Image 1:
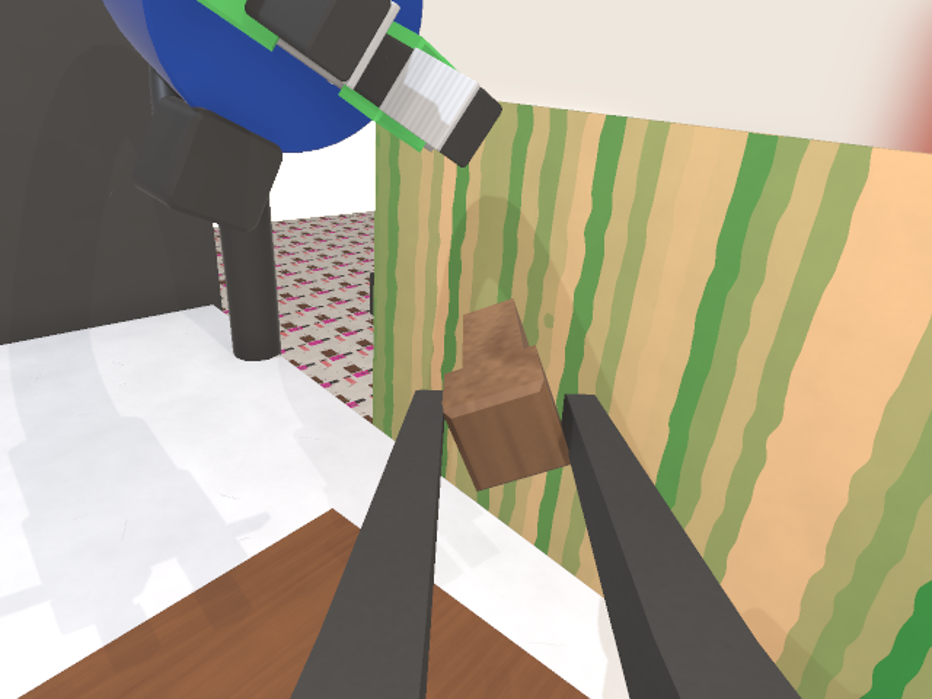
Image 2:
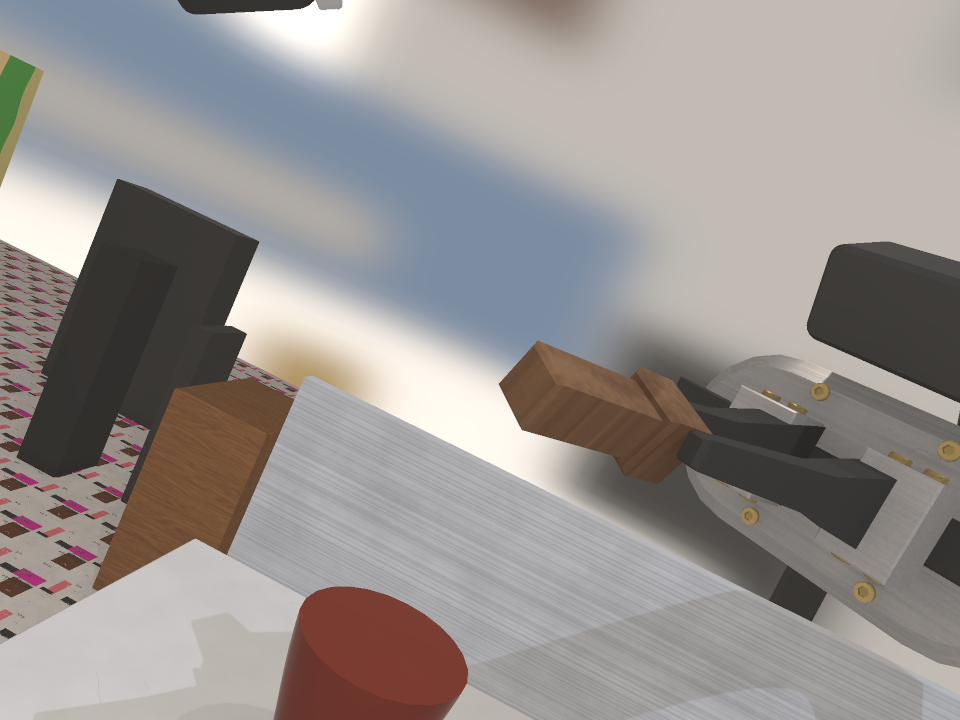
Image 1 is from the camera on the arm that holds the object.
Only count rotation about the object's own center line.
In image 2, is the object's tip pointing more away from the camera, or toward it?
Toward
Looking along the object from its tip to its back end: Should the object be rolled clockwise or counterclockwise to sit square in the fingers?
Counterclockwise
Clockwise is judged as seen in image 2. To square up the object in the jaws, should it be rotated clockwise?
No
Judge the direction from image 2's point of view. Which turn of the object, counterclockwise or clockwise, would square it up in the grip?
Counterclockwise
